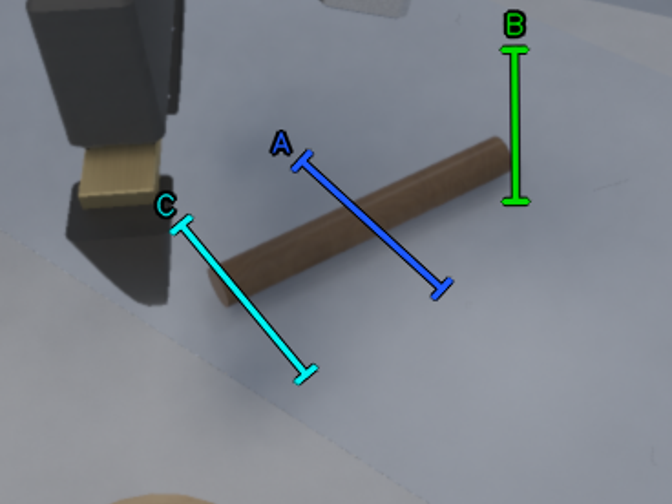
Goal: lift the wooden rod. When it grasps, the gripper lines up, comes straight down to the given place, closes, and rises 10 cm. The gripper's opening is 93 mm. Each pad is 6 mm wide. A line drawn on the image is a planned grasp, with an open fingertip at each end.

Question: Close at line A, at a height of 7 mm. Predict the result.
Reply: It's held firmly, and lifts cleanly.
